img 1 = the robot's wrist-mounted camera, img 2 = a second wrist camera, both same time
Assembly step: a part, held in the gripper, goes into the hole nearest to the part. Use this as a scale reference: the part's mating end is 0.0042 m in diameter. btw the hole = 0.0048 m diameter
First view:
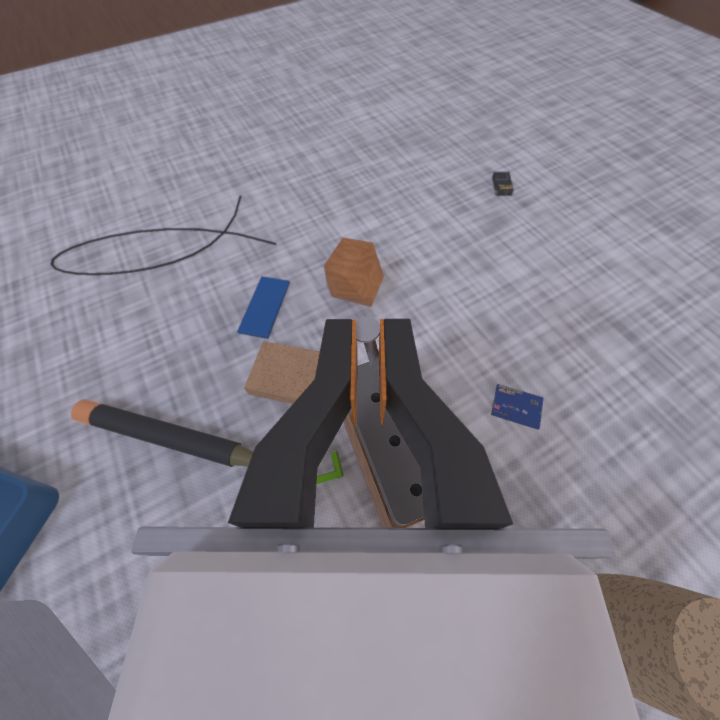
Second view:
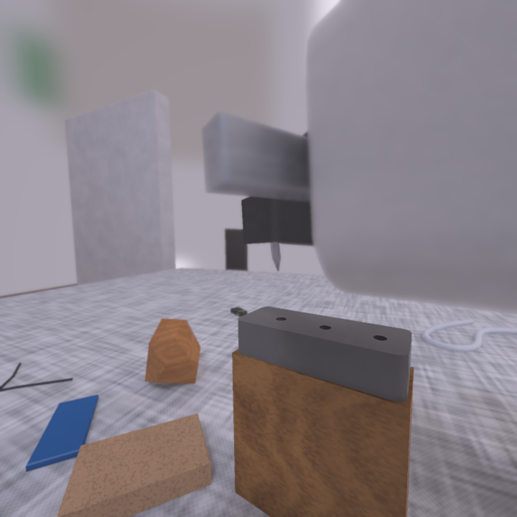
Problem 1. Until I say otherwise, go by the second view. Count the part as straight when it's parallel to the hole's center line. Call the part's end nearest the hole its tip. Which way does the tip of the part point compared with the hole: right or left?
Right

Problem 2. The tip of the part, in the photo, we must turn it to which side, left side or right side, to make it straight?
left

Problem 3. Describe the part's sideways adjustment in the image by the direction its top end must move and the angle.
Right, 7°

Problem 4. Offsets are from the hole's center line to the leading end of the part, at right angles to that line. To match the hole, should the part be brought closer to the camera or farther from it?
Closer

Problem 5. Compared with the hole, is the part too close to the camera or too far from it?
Too far

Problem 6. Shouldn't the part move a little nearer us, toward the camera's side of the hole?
Yes

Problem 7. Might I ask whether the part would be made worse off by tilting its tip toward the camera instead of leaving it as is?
No

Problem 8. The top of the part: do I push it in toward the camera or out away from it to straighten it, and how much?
Out away from the camera, 5 degrees

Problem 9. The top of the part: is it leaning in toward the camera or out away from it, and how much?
In toward the camera, 5 degrees

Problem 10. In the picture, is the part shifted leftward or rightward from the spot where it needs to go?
It's shifted leftward.

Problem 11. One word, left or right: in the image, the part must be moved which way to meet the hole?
right
